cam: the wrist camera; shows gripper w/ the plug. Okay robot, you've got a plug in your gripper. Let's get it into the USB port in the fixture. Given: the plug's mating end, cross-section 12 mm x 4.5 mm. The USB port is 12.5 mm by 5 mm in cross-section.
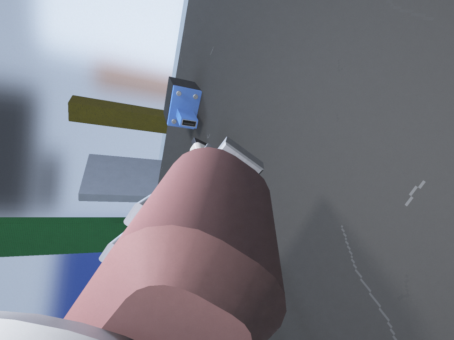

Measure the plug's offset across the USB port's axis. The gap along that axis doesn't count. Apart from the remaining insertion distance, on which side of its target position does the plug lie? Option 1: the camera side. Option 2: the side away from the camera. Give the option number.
1

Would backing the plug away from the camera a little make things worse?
No

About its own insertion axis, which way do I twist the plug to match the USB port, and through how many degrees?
Counterclockwise, through 20 degrees.
